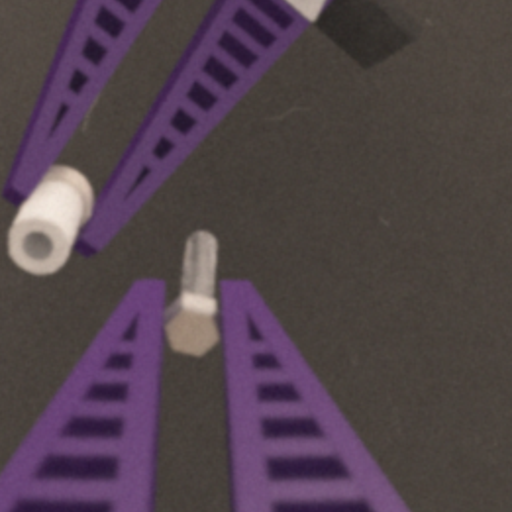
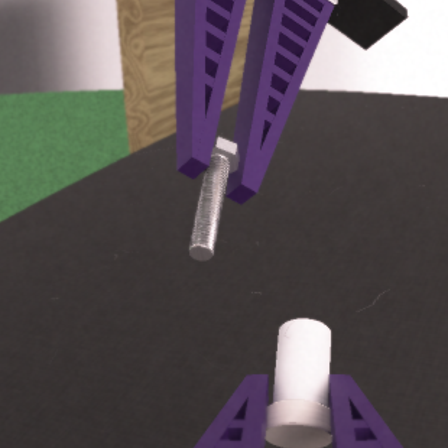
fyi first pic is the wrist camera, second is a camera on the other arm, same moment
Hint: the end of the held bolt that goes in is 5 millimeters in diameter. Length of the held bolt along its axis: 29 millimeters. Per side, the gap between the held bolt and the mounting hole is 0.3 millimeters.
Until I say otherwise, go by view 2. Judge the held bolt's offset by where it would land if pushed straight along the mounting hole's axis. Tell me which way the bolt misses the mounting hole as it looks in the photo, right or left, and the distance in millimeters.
Left, 22.5 millimeters
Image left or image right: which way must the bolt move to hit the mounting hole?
Image right
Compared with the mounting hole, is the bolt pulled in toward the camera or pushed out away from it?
Pulled in
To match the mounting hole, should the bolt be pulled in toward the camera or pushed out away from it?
Pushed out
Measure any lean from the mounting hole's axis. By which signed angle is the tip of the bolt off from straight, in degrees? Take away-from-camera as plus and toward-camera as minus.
-3.1°
